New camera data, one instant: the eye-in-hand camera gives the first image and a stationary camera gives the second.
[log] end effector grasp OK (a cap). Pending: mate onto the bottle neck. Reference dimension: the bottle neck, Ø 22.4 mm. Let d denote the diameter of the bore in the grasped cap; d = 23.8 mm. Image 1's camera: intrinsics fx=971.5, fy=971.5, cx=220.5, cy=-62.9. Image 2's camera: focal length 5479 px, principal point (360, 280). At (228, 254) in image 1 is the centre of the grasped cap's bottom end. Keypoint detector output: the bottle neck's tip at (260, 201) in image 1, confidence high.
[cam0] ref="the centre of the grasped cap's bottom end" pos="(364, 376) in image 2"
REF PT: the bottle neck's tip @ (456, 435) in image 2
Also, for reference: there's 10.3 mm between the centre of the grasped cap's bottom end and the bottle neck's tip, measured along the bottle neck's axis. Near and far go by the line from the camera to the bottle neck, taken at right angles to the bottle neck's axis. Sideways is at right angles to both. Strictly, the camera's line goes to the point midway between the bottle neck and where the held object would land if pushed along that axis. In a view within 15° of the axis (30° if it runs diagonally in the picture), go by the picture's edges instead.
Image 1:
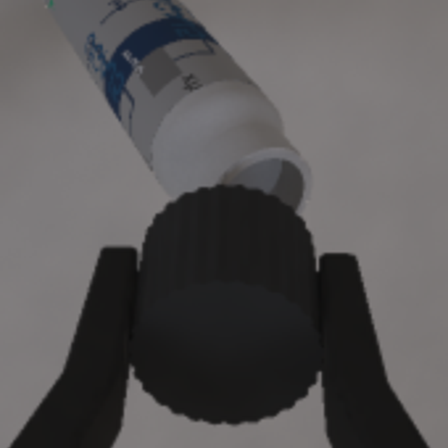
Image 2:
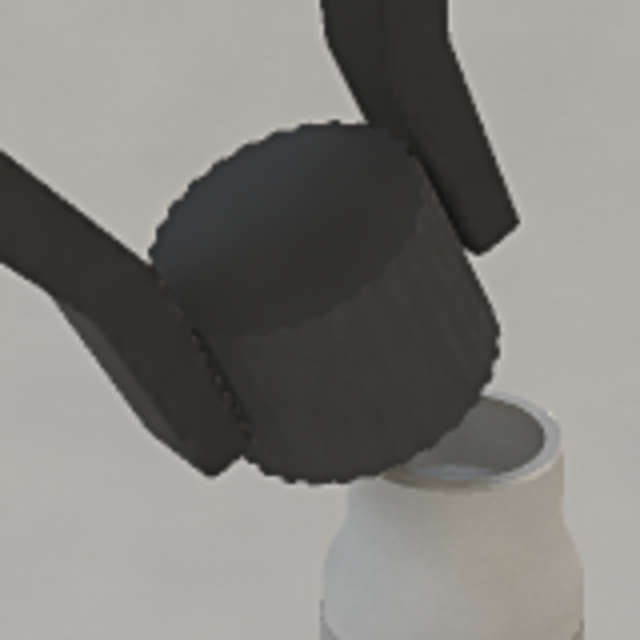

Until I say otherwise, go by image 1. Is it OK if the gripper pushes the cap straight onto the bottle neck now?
Not yet. Swing the cap's back end 23° right and 13° away from the camera, pivoting on its leading end. Move the cap 10.0 mm right and 5.6 mm away from the camera. Then guide it straight on.
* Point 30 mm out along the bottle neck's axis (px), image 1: (346, 313)
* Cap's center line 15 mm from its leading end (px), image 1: (226, 321)
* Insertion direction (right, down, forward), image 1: [-0.42, -0.37, 0.83]
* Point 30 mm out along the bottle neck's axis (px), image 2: (461, 174)
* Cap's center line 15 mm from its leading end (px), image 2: (309, 275)
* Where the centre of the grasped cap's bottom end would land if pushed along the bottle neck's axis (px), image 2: (363, 465)
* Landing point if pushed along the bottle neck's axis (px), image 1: (204, 217)
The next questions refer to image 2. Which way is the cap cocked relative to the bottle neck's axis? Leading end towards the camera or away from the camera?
Away
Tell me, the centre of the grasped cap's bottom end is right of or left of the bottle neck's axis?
Left
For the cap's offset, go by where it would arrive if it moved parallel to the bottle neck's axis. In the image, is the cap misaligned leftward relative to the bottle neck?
Yes
